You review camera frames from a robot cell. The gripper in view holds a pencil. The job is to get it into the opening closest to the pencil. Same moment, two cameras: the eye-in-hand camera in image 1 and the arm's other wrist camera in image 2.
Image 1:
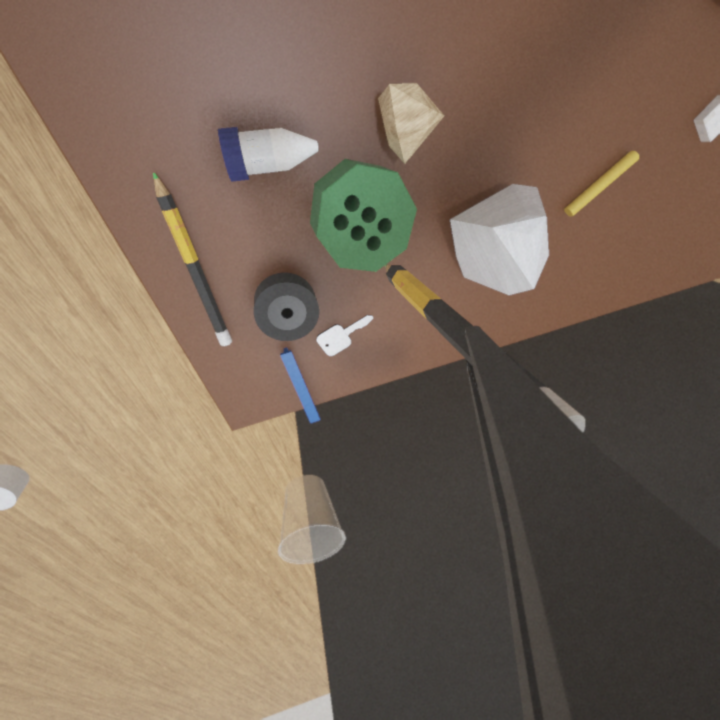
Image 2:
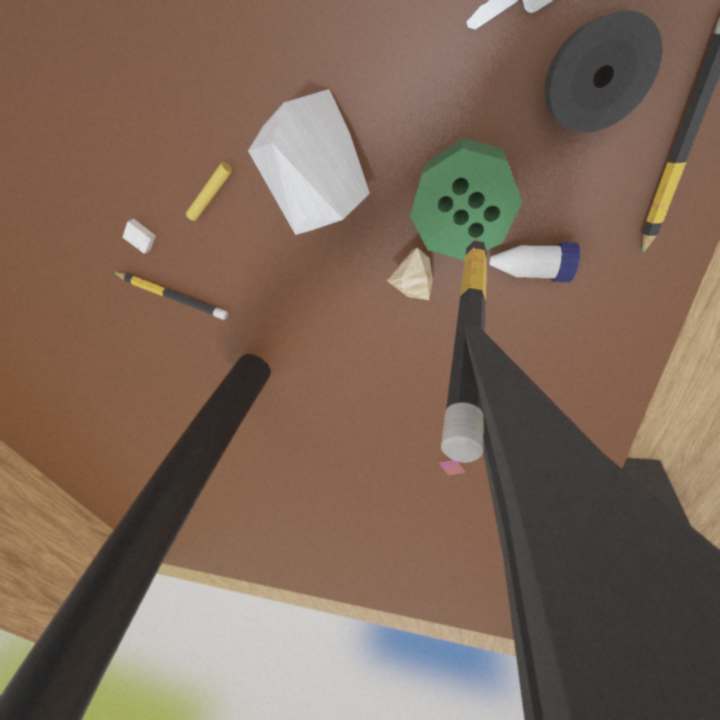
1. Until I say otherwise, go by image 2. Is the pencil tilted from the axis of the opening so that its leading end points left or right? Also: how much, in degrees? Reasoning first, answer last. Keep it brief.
Leading end at [477, 238]
50 mm back along its center line: [473, 290]
If it were straight, that would be at [479, 288]
The difference has a component of 5.7 px left
At about 2.75 px/mm, that's 5.7 / 2.75 = 2.1 mm
Its rear end leans asin(2.1 / 50) = 2° that way, so its leading end points right
=> Right, 2°
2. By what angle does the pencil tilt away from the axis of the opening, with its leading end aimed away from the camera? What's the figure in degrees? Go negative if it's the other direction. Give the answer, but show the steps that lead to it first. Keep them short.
If it were straight, the pencil would be seen about 21° from end-on
It's seen about 22° from end-on
Its rear end leans 22 - 21 = 1° away from the camera, so its leading end points toward the camera
=> -1
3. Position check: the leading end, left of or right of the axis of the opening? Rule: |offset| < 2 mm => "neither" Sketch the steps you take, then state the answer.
Leading end at [477, 238], opening at [476, 200]
Gap along the axis ≈ 63.6 mm
Pushed straight in, it lands at [475, 200]
Its miss has a component of 0.2 px left
Scale that way ≈ 1.72 px/mm
Offset = 0.2 / 1.72 = 0.1 mm
=> neither
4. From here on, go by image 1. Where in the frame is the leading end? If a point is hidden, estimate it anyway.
[386, 265]
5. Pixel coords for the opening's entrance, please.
[357, 233]
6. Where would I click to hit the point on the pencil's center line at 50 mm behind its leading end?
[427, 303]
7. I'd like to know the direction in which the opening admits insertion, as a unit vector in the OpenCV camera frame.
[-0.23, -0.55, 0.80]
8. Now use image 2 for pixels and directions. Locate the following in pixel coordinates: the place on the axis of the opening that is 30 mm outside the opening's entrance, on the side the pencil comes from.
[476, 216]
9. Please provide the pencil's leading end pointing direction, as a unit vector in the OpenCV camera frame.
[0.27, -0.65, 0.71]
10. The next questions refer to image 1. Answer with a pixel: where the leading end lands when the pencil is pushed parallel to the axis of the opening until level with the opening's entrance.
[358, 233]
